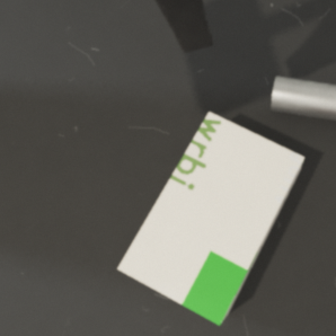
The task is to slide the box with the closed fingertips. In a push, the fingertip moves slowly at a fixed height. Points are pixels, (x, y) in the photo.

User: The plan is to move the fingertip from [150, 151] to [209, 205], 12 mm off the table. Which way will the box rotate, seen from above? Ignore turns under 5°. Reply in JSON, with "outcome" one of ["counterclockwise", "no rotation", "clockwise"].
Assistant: {"outcome": "no rotation"}
